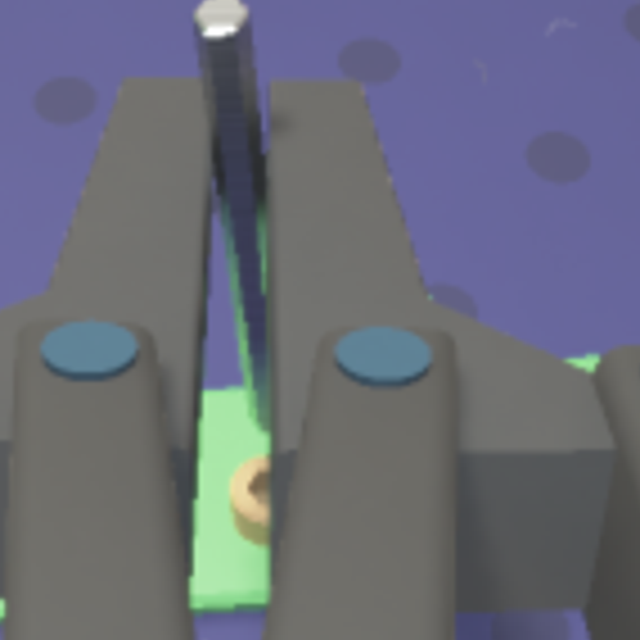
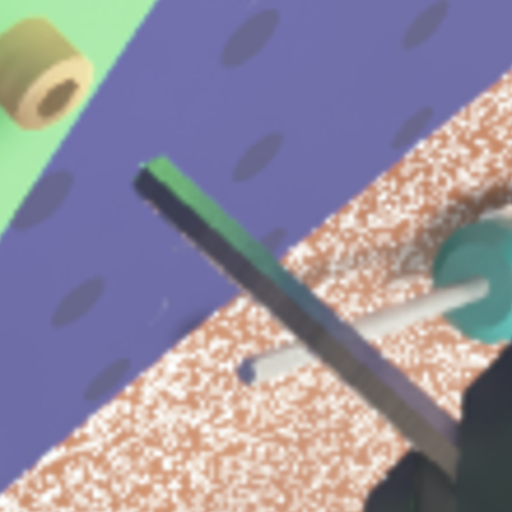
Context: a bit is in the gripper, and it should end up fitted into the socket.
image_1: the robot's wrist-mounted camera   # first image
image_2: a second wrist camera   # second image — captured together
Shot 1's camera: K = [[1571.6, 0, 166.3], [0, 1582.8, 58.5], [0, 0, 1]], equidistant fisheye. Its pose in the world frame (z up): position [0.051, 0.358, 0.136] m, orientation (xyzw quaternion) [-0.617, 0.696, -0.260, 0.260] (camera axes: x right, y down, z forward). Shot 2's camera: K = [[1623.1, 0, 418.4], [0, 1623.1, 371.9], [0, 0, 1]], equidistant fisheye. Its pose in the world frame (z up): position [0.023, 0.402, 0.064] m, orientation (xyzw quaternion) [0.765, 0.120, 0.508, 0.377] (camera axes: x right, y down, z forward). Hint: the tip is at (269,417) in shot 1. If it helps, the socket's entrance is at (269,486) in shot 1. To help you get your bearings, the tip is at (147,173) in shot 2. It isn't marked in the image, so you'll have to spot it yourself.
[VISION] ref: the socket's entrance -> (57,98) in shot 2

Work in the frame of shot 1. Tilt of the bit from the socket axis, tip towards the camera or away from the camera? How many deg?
Away, 1 degree
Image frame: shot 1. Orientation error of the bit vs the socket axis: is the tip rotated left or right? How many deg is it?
Right, 4 degrees
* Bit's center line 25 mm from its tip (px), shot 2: (394,398)
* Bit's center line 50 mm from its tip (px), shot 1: (221,14)
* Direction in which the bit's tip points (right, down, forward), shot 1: [0.11, 0.67, 0.73]
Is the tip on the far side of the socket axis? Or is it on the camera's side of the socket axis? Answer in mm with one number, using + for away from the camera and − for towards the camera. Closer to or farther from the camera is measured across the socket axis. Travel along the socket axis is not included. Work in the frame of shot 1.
2.3
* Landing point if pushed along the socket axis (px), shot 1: (268,464)
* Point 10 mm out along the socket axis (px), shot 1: (271,432)
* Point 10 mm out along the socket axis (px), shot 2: (143,187)
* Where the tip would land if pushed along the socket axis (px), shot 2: (75,98)
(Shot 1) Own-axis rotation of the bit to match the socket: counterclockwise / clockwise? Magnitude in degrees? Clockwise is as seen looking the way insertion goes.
Hard to tell from this view: probably between 12 degrees clockwise and 18 degrees counterclockwise. A closer look or another angle would help.
